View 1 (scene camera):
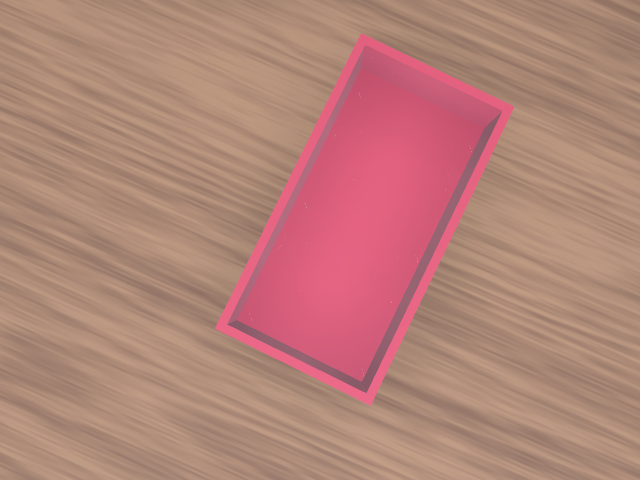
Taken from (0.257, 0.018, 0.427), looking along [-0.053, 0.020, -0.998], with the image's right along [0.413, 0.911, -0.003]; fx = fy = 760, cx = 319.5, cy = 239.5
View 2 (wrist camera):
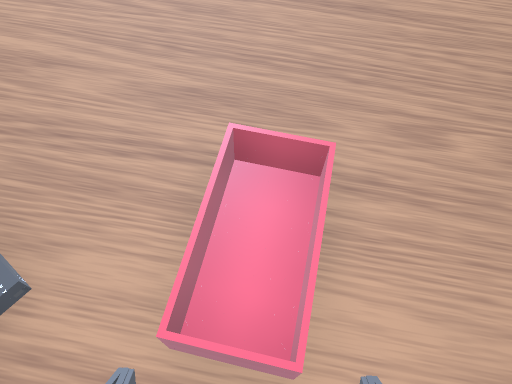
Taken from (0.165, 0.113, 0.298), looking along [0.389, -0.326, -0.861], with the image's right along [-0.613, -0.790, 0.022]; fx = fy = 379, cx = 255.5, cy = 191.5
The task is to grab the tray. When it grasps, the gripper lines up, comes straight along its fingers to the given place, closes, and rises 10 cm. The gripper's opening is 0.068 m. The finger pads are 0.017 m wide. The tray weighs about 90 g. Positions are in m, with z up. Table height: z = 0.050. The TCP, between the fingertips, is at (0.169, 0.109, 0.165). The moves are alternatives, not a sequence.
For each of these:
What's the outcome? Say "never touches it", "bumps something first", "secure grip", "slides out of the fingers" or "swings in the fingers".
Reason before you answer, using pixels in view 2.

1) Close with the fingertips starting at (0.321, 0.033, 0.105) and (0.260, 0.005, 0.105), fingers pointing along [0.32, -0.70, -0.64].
Open fingertips: (199, 115) and (292, 154)
Their height above the table: 0.055 m
Way in: clear.
Between the pads: nothing. They close 0.009 m to the side of it.
Answer: never touches it

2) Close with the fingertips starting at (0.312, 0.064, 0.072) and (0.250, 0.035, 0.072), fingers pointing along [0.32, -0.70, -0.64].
Open fingertips: (176, 174) and (261, 215)
Their height above the table: 0.022 m
Way in: clear.
The fingers overlap it by 0.039 m from their tips.
Width at the pads: 0.012 m
Once gripped, the pads press on it head-on.
Weight: about 90 g
Center of mass: (258, 242)
The pads can hold that.
Answer: secure grip
